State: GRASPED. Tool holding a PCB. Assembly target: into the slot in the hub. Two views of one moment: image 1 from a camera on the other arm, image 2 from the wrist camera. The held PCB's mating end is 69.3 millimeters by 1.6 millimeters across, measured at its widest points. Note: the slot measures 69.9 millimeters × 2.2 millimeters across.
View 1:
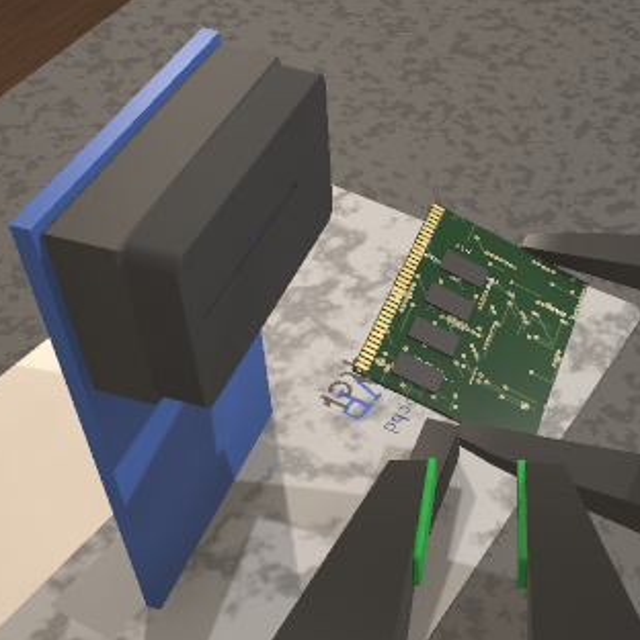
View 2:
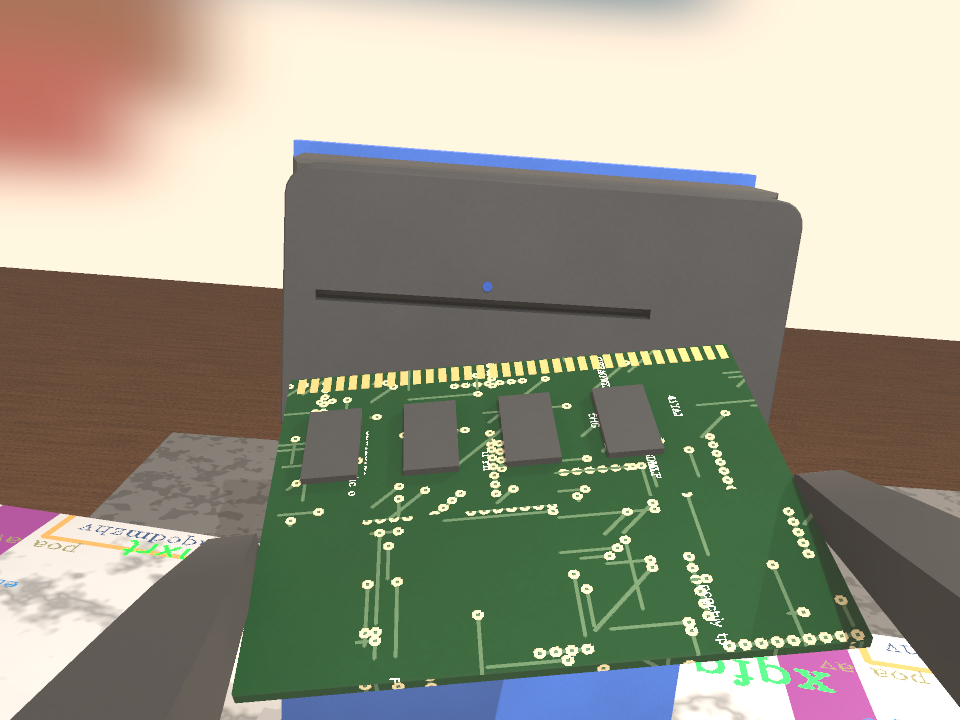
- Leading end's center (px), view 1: (394, 281)

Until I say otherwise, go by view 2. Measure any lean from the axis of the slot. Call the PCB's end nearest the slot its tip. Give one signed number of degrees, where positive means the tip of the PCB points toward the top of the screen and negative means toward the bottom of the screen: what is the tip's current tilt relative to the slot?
20

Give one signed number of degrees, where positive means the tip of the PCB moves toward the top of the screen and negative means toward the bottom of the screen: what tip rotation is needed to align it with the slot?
-20
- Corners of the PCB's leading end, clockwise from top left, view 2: (299, 378), (717, 343), (716, 351), (301, 386)
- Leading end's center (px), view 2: (509, 365)
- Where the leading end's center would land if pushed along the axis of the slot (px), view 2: (486, 304)
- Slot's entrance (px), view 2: (485, 304)
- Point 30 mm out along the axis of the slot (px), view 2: (499, 341)

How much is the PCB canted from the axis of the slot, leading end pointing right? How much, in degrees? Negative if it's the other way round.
1
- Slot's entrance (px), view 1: (252, 248)
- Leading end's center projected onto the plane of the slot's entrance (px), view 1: (252, 248)
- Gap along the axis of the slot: 45.3 mm
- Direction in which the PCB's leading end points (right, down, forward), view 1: [-0.88, -0.43, -0.18]

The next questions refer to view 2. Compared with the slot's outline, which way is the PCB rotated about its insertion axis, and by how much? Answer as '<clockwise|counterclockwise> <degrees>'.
counterclockwise 9

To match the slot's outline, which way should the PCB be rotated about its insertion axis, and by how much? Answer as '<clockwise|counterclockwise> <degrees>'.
clockwise 9
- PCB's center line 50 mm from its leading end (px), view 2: (547, 623)

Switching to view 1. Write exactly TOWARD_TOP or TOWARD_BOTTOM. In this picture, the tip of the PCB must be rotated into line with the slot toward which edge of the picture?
TOWARD_BOTTOM

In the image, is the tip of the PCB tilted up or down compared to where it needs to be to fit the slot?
up
